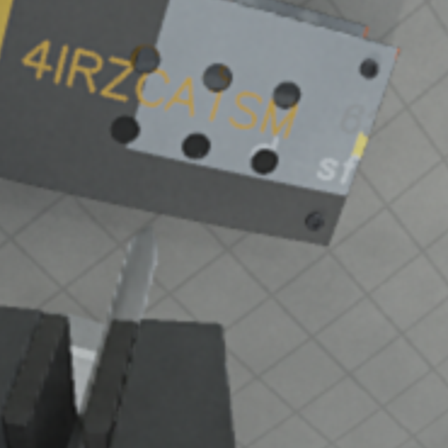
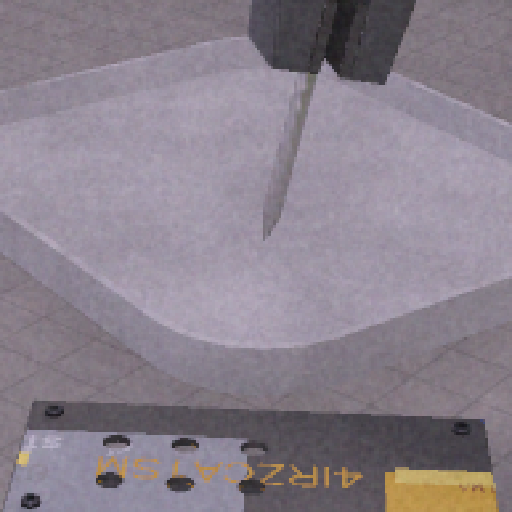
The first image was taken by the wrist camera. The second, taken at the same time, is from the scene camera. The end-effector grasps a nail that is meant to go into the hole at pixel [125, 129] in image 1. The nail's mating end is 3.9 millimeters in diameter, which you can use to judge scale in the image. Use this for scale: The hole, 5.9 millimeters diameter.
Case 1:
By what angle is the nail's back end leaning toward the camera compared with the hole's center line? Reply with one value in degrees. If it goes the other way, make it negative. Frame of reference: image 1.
1.5

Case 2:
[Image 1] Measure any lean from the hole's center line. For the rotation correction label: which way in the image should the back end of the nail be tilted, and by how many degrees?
Right, 12.4°

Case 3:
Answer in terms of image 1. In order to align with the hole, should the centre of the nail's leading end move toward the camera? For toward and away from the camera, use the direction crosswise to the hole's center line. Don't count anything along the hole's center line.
No

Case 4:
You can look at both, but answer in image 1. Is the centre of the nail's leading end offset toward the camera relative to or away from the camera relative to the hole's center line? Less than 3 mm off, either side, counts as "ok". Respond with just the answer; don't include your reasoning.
Toward

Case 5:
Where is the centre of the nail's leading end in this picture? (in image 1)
[149, 226]

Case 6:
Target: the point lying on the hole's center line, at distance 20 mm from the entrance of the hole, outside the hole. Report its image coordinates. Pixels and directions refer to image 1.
[131, 170]

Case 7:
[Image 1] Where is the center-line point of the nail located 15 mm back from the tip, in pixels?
[133, 285]

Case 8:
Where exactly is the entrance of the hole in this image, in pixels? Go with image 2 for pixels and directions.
[254, 448]

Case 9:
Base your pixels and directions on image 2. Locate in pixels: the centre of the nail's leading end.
[264, 240]

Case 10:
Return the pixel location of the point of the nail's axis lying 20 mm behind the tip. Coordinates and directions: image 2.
[288, 146]

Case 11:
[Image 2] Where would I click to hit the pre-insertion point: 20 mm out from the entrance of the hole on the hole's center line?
[256, 366]

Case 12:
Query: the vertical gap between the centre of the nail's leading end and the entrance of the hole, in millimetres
51.6

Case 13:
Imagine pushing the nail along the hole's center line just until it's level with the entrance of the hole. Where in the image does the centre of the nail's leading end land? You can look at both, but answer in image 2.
[258, 462]

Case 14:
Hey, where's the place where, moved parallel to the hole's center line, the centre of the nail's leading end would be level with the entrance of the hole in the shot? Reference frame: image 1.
[126, 102]

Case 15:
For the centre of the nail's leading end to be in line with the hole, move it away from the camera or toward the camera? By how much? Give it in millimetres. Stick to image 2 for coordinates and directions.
5.4 mm away

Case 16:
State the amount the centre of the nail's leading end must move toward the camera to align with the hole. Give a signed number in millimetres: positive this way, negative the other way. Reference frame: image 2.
-5.4

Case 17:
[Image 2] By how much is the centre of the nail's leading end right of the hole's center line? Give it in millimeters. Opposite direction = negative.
1.0
